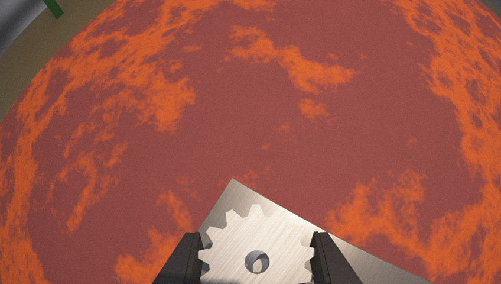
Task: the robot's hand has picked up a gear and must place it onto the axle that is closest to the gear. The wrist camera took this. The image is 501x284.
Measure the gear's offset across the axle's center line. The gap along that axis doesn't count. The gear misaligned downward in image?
No

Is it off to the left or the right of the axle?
left

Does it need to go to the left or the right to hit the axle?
right
